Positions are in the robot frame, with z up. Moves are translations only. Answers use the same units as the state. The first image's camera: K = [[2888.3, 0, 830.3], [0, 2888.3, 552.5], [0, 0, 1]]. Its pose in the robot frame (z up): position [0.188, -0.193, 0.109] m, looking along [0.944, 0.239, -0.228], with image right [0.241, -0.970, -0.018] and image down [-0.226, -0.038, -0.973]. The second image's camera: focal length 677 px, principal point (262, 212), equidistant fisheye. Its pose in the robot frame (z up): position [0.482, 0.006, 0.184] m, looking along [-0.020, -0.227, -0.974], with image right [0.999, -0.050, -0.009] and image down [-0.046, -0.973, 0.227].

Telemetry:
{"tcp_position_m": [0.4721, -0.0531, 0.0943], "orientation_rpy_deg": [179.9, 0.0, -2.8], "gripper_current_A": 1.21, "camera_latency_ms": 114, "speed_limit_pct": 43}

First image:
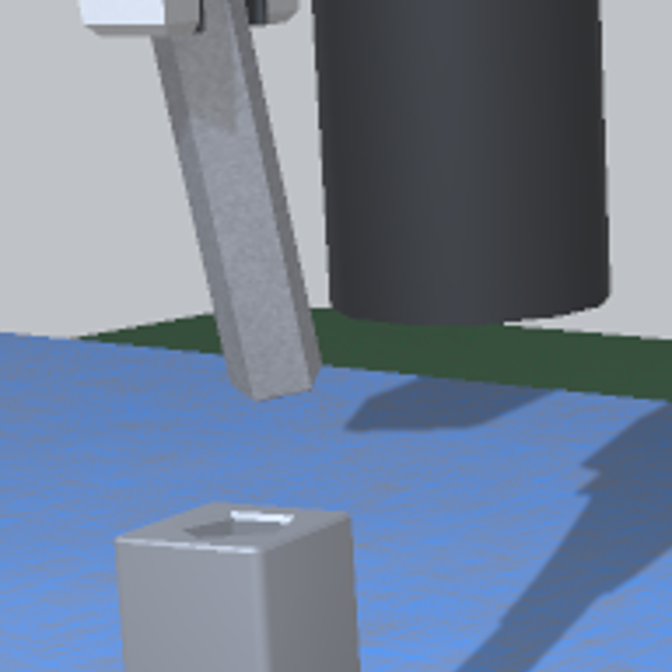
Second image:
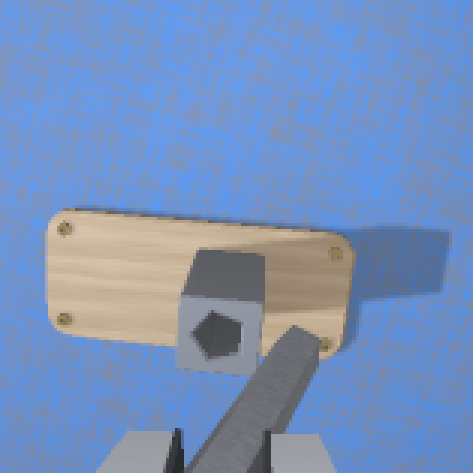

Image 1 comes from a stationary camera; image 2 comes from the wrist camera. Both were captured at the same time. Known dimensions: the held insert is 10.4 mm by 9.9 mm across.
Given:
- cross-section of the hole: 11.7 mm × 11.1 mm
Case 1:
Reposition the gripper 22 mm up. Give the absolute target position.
[0.4721, -0.0531, 0.1163]
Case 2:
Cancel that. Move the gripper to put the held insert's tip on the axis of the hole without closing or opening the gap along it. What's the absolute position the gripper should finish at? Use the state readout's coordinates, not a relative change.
[0.4541, -0.0553, 0.0943]
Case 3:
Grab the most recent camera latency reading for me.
114 ms
